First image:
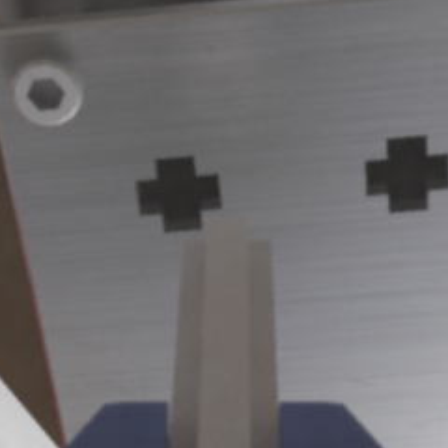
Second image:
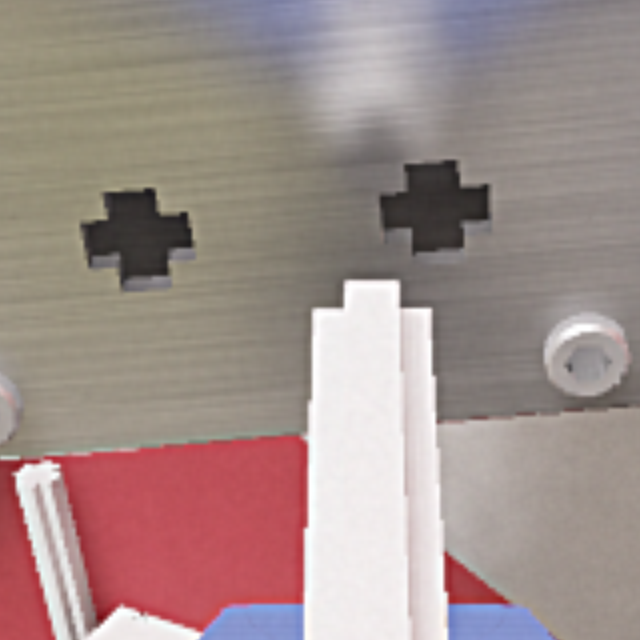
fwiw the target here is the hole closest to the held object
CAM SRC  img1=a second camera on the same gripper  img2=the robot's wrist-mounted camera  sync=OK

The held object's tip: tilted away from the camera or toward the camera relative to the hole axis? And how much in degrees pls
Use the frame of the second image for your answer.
4° toward
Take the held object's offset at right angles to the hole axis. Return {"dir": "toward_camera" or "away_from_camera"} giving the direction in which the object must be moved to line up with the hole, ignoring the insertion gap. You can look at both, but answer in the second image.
{"dir": "toward_camera"}
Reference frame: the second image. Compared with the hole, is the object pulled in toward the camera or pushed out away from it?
Pushed out
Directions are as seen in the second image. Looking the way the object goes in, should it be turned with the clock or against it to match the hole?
Against it
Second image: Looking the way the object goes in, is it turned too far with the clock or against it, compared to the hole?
With it
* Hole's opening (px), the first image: (178, 195)
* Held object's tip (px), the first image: (227, 257)
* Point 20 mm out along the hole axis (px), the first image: (173, 309)
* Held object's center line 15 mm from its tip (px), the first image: (226, 344)
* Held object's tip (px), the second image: (371, 331)
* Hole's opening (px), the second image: (435, 214)
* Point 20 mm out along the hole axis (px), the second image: (443, 348)
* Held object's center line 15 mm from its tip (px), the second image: (373, 464)
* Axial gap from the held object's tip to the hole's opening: 14.4 mm
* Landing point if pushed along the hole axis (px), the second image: (372, 236)
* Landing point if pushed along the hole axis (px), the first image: (227, 178)
